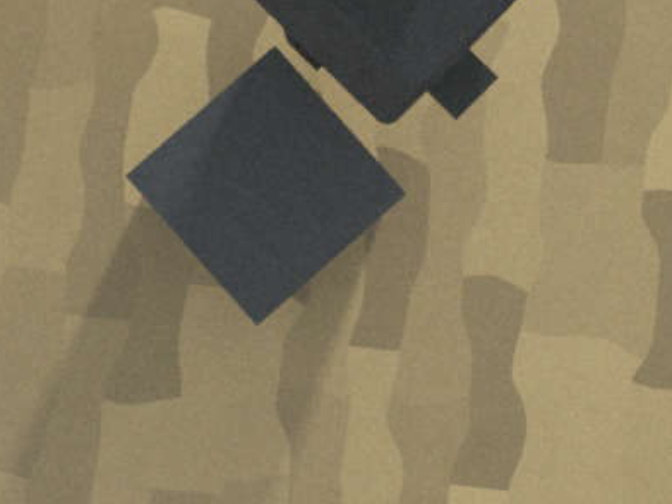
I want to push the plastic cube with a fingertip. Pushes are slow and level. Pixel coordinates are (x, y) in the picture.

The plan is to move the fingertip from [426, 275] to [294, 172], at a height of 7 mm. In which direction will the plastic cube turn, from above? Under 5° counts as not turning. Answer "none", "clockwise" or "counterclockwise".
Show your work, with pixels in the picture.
In the picture, it goes mostly left.
The center of mass is at [265, 191]. Projected to the push's height, it's at [265, 196].
The push's line passes above the center of mass.
Pushing left, above the center of mass, turns it counterclockwise.
Answer: counterclockwise
